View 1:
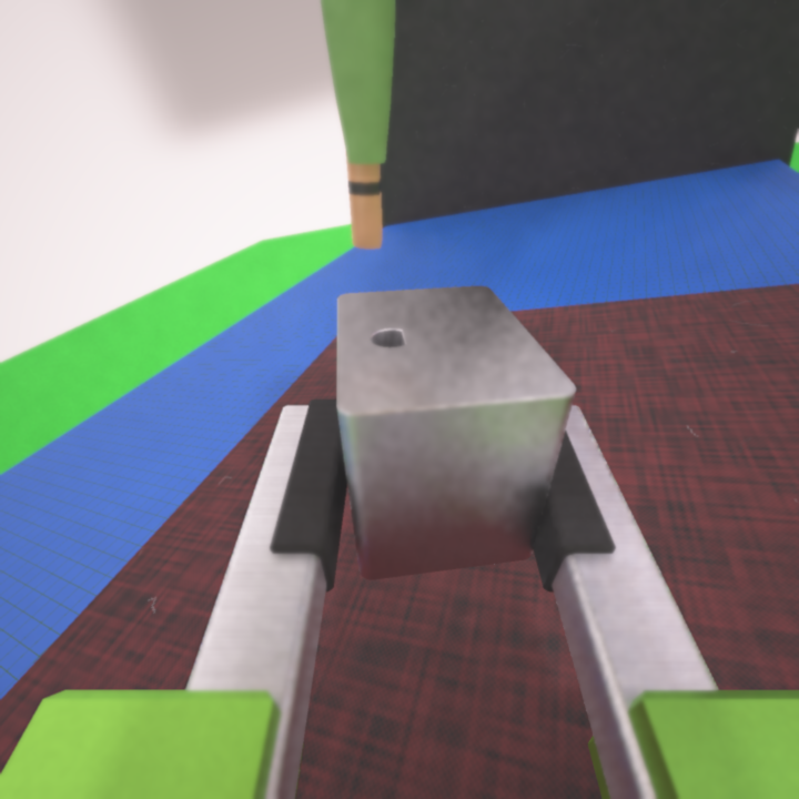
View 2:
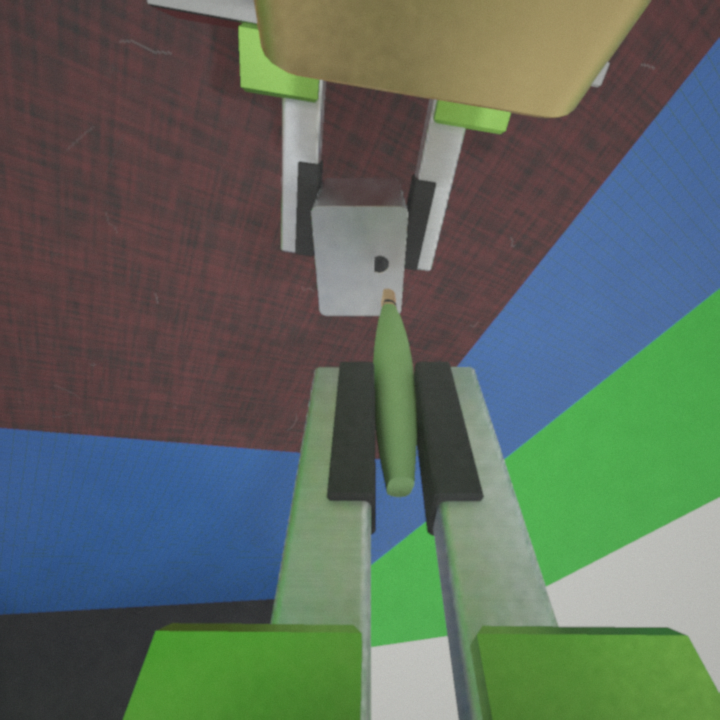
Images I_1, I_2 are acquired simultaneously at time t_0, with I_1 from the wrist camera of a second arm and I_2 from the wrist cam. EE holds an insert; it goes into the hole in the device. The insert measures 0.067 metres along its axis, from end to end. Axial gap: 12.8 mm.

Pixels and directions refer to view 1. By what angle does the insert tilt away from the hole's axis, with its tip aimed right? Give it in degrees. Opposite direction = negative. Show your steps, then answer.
Tip at (371, 244)
20 mm back along its center line: (362, 65)
If it were straight, that would be at (361, 65)
The difference has a component of 1.3 px right
At about 8.66 px/mm, that's 1.3 / 8.66 = 0.2 mm
Its tail end leans asin(0.2 / 20) = 1° that way, so its tip points left
So: -1
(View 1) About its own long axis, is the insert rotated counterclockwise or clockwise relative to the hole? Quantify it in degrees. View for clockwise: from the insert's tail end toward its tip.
8° clockwise
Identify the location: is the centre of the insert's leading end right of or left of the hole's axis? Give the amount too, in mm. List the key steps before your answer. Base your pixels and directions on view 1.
Tip at (371, 244), hole at (391, 337)
Gap along the axis ≈ 12.8 mm
Pushed straight in, it lands at (375, 326)
Its miss has a component of 14.6 px left
Scale that way ≈ 6.37 px/mm
Offset = 14.6 / 6.37 = 2.3 mm
So: 2.3 mm left
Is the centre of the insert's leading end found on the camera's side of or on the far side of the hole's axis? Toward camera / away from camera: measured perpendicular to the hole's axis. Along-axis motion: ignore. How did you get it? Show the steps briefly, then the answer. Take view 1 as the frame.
View 1: tip at (371, 244), hole at (391, 337)
View 2: tip at (386, 295), hole at (379, 264)
Let g be the gap along the axis, d the offset away from view 1's camera, and s the offset to the right in view 1
s ≈ -2.3 mm
In view 1 it looks 13.3 mm out along the axis: 0.9 g + 0.45 d + 0.01 s = 13.3
In view 2 it looks 9.5 mm out along the axis: 0.43 g + 0.89 d - 0.14 s = 9.5
Solving: g = 12.7 mm, d = 4.2 mm
So: Far side
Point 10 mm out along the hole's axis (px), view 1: (388, 272)
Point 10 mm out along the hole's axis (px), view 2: (380, 278)
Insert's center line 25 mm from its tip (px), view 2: (390, 343)
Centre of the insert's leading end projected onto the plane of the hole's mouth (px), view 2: (385, 276)
